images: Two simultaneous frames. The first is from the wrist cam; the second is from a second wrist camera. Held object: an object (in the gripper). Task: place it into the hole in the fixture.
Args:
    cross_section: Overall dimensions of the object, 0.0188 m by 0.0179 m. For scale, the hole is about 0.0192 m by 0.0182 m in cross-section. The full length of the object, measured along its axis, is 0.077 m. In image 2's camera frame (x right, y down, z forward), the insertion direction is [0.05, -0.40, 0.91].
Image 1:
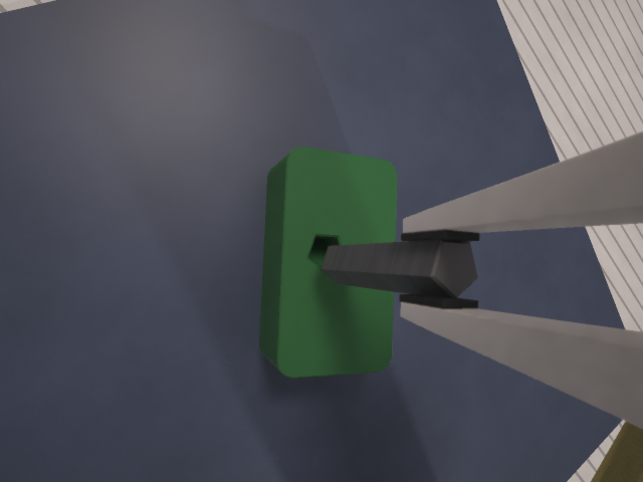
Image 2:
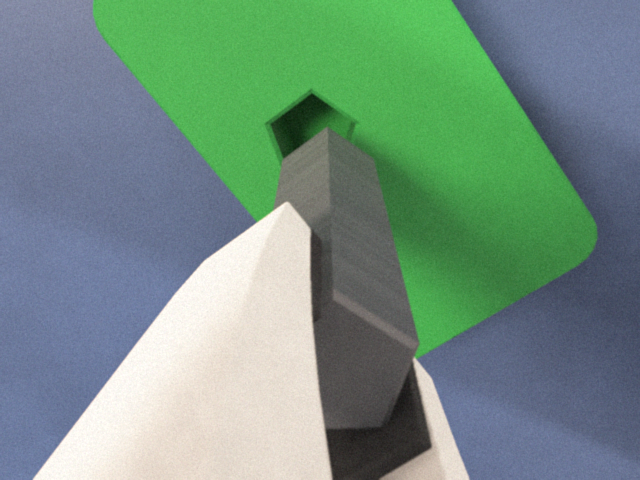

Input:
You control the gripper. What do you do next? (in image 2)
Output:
Swing the object's rear end 3° left and 3° farther from the camera, pivoting on its tip. Shift the object 4.5 mm left and 2.9 mm closer to the camera. Then slide it straight in.
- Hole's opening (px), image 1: [326, 252]
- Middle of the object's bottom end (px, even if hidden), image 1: [337, 263]
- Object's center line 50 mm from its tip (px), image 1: [401, 265]
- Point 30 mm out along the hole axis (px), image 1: [352, 251]
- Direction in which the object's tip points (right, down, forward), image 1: [-0.42, 0.04, 0.90]
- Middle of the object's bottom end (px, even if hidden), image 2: [328, 172]
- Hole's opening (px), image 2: [312, 138]
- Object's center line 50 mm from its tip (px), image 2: [331, 270]
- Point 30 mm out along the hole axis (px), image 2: [302, 184]
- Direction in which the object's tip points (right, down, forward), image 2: [0.00, -0.37, 0.93]
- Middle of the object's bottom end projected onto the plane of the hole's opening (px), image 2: [330, 154]
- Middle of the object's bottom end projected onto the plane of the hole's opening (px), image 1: [328, 263]
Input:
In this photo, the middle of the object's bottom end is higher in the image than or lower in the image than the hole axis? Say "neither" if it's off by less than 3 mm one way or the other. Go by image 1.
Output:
Lower
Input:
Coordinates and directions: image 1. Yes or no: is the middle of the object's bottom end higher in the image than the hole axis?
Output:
No
